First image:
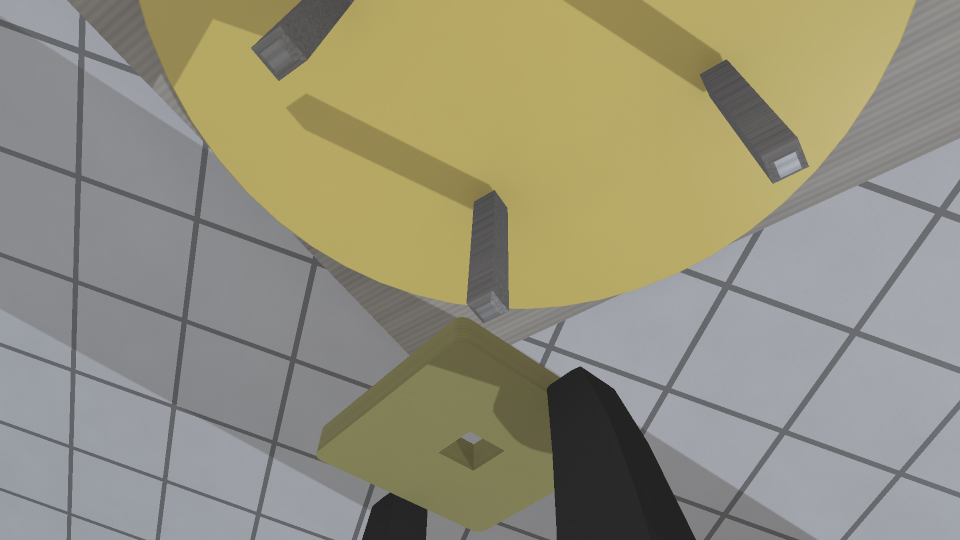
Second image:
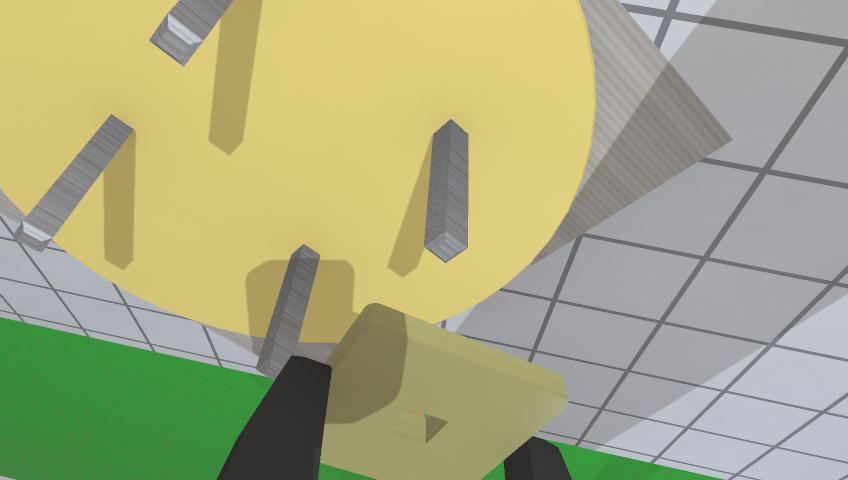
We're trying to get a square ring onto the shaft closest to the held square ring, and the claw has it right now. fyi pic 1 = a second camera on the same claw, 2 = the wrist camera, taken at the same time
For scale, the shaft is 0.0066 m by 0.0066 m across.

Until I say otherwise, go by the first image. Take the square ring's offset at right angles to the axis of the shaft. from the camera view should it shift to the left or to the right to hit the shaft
to the right
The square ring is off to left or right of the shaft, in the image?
Left
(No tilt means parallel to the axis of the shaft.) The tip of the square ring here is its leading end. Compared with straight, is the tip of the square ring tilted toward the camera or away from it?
The tip is tilted 4° toward the camera.
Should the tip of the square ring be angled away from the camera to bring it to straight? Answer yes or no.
yes
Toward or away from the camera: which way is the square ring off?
Toward the camera
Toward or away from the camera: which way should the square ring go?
Away from the camera
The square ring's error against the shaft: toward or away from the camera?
Toward
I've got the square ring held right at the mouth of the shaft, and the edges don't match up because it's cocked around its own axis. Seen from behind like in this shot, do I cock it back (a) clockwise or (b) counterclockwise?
a
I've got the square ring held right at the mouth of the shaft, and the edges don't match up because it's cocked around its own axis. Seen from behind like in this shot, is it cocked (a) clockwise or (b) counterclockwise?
b
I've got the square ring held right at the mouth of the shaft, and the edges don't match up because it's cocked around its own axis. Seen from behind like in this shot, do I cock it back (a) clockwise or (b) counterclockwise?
a
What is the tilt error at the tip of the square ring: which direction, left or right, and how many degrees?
Left, 2°
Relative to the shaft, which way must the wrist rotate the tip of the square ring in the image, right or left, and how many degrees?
Right, 2 degrees
